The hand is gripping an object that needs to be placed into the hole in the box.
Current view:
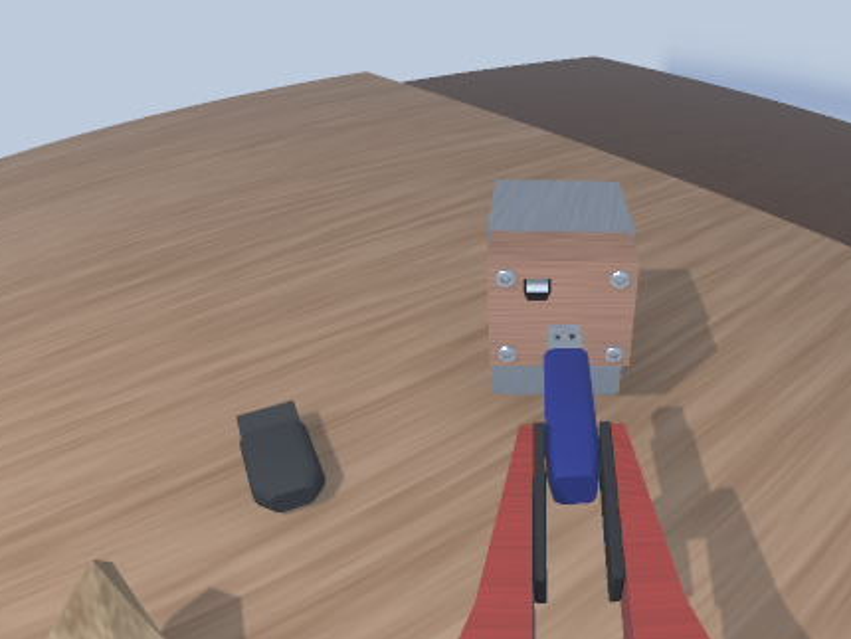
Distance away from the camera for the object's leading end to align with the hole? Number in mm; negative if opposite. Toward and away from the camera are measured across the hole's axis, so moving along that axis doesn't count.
+4.0
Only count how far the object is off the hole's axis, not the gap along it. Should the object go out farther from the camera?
Yes
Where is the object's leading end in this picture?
(564, 336)
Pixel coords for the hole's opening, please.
(537, 290)
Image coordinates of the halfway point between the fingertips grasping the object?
(571, 436)
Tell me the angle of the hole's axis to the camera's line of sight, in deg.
30°
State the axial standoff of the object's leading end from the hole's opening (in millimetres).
30.8 mm
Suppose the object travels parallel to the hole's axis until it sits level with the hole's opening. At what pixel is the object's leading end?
(559, 277)
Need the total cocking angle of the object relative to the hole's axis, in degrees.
1°
